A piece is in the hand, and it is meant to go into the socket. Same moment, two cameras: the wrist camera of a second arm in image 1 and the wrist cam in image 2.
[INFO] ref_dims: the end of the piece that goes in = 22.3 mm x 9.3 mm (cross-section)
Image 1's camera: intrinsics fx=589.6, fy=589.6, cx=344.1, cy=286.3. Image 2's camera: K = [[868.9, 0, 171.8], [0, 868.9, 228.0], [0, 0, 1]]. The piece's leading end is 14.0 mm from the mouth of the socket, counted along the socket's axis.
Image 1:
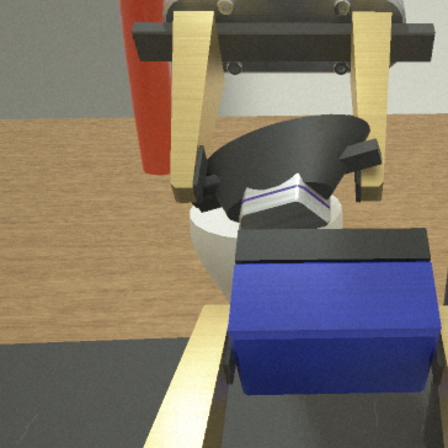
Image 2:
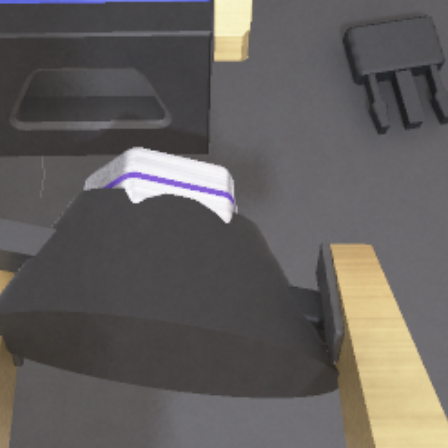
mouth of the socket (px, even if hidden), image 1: [332, 264]
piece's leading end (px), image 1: [277, 222]
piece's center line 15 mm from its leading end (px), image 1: [281, 182]
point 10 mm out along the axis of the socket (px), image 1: [331, 228]
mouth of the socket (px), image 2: [88, 99]
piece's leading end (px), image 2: [171, 177]
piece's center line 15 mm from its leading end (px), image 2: [169, 268]
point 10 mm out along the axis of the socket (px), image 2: [84, 145]
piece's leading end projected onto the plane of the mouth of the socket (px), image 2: [170, 111]
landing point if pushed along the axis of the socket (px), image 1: [274, 272]

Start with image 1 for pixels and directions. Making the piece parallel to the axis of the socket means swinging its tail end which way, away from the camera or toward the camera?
toward

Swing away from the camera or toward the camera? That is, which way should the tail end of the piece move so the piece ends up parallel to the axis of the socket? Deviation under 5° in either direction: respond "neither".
toward

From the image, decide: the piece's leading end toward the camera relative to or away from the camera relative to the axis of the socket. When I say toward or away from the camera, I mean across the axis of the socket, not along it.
away

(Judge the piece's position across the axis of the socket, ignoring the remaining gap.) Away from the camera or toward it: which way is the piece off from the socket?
away

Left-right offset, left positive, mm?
12 mm

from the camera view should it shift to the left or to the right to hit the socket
to the right

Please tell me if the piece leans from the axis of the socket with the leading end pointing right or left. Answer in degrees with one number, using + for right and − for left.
-2

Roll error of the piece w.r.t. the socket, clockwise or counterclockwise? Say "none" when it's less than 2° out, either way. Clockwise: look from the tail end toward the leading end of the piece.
clockwise

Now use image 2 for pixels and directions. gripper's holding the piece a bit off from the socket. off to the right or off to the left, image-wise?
to the right

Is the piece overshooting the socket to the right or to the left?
right
